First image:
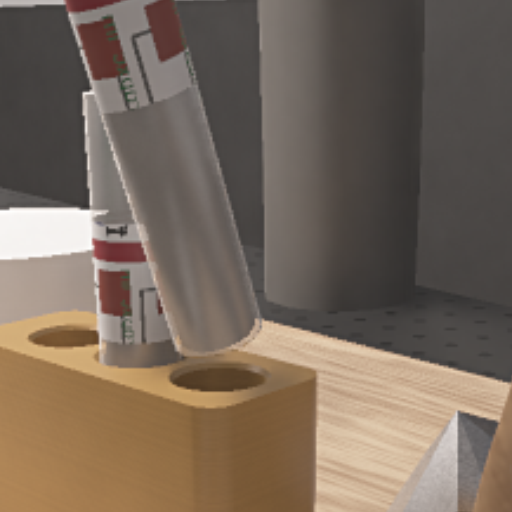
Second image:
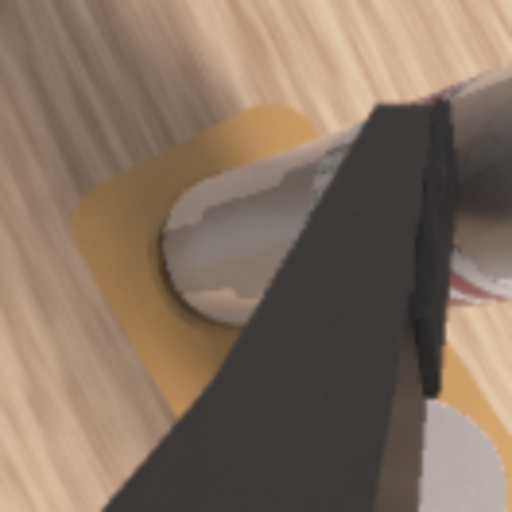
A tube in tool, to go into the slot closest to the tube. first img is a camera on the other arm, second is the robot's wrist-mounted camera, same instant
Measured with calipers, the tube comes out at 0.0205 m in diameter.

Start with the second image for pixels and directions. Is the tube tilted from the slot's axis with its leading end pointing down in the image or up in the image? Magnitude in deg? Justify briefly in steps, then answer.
Leading end at [236, 249]
50 mm back along its center line: [387, 216]
If it were straight, that would be at [254, 253]
The difference has a component of 44.9 px up in the image
At about 9.53 px/mm, that's 44.9 / 9.53 = 4.7 mm
Its back end leans asin(4.7 / 50) = 5° that way, so its leading end points down in the image
Final answer: 5 degrees down
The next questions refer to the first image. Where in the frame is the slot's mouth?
[219, 376]
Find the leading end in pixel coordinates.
[219, 338]
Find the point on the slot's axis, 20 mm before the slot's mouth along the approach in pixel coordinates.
[217, 290]
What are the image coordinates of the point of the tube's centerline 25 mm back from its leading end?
[189, 235]
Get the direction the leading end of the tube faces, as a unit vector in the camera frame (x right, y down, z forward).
[0.27, 0.81, 0.53]
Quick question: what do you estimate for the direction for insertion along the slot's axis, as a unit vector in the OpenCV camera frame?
[0.03, 0.91, 0.42]
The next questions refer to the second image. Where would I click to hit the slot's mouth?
[234, 255]
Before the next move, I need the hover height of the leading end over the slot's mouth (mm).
9.1
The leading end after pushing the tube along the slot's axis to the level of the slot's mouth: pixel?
[234, 248]
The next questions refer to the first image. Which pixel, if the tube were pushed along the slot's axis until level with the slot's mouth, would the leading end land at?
[220, 377]
